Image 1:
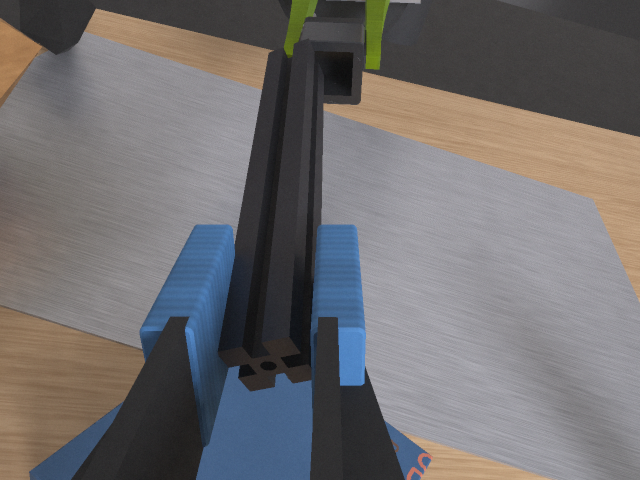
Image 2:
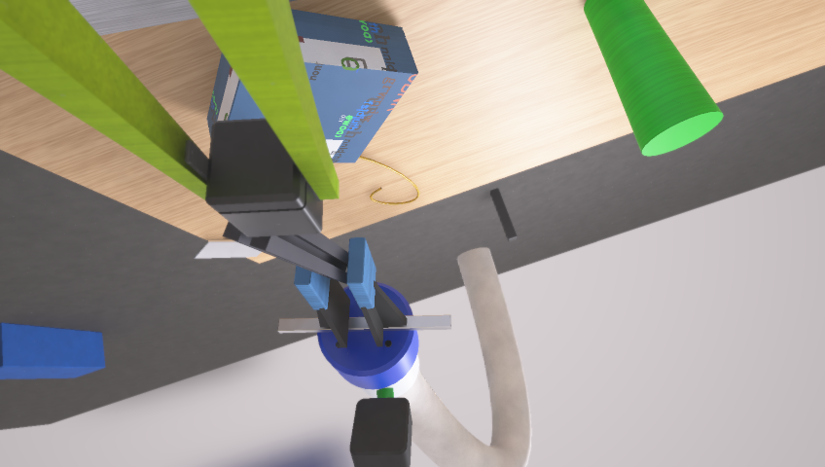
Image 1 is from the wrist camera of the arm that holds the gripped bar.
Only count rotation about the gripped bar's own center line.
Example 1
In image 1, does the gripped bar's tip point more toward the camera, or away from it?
away

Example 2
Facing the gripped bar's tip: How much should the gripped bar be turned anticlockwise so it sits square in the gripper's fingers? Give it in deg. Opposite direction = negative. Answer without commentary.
20

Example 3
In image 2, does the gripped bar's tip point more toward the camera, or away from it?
toward
